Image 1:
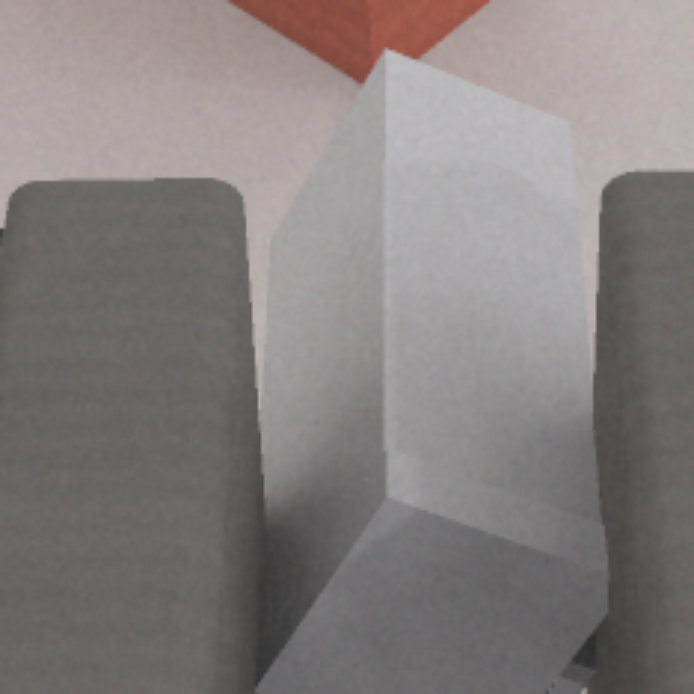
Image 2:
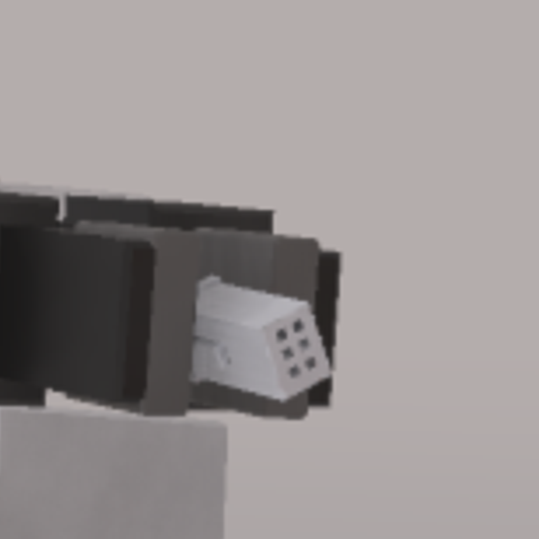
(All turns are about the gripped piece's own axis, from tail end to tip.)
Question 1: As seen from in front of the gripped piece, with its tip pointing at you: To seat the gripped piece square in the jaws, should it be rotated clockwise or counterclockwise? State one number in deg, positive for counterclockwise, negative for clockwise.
-27
